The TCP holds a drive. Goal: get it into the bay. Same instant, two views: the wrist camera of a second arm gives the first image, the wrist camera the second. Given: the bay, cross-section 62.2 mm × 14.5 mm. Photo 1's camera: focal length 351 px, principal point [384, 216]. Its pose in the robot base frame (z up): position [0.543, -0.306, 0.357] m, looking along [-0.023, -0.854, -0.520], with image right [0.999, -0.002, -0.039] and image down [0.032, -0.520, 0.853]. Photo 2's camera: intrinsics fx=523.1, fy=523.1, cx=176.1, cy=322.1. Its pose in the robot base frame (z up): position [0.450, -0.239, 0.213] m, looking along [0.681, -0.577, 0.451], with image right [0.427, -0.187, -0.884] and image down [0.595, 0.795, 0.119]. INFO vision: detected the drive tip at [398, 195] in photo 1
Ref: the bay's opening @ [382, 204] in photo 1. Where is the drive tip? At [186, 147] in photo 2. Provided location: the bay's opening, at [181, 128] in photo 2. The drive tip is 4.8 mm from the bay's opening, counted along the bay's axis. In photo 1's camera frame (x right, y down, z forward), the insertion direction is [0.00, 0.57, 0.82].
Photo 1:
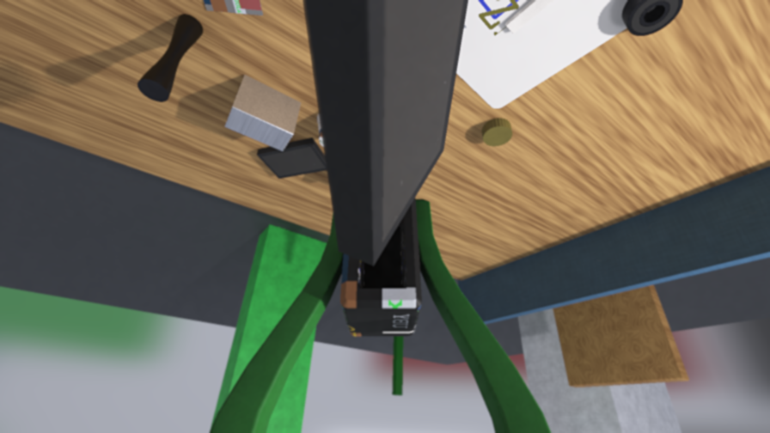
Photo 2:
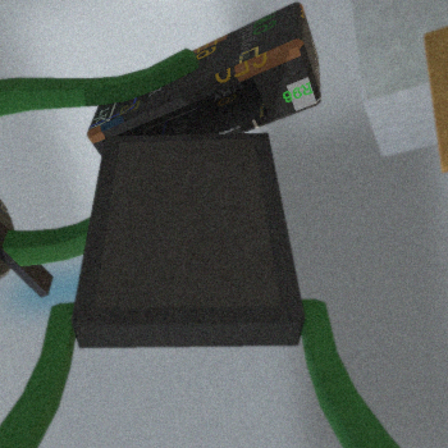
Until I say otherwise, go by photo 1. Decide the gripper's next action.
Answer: Tilt the drive's rear end 8° closer to the camera, pivoting on its tip. Twist it 26° counterclockwise, as seen from its rear end. Shift the drive 5.3 mm left. Then guide it straight in.
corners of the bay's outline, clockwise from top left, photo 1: [364, 142], [401, 142], [406, 288], [357, 288]
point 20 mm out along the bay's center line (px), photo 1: [382, 165]
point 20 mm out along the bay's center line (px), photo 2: [173, 160]
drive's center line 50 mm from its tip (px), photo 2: [187, 235]
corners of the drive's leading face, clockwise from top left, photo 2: [108, 137], [265, 133], [262, 157], [111, 160]
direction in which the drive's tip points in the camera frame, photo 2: [0.01, -0.76, 0.65]
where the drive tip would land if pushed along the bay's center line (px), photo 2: [188, 139]
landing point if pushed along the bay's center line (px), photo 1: [397, 204]
